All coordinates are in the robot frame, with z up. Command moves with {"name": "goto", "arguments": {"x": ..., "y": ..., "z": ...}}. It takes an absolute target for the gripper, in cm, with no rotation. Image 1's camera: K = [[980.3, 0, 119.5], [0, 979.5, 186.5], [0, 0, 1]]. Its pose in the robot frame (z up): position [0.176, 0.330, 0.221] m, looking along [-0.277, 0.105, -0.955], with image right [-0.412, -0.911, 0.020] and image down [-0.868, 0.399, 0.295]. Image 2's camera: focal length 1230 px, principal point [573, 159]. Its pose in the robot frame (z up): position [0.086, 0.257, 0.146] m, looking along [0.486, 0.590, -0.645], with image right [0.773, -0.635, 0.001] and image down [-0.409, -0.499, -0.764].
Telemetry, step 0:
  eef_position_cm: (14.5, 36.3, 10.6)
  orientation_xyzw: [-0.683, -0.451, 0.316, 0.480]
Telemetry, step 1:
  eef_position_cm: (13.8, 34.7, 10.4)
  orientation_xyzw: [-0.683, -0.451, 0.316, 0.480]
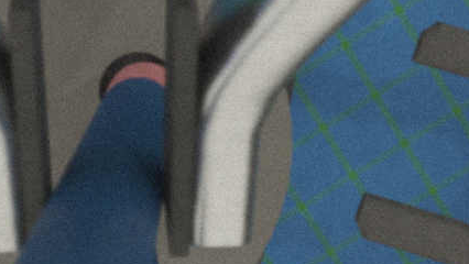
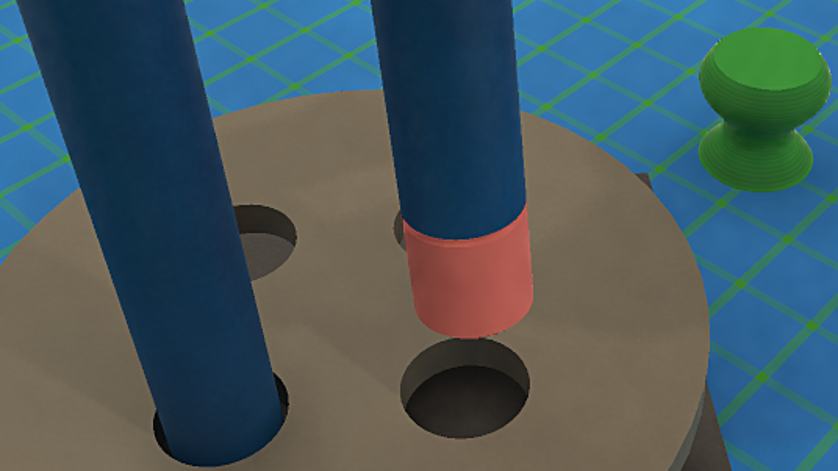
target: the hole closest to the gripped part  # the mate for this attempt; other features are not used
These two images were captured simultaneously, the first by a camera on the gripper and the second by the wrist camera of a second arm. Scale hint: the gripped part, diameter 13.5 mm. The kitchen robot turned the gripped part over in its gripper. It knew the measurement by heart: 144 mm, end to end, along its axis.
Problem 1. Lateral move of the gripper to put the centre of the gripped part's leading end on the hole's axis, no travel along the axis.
{"name": "goto", "arguments": {"x": 13.7, "y": 34.8, "z": 10.4}}

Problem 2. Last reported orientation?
[-0.683, -0.451, 0.316, 0.480]

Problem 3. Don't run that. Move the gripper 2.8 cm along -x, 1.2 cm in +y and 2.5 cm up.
{"name": "goto", "arguments": {"x": 11.0, "y": 35.9, "z": 12.9}}
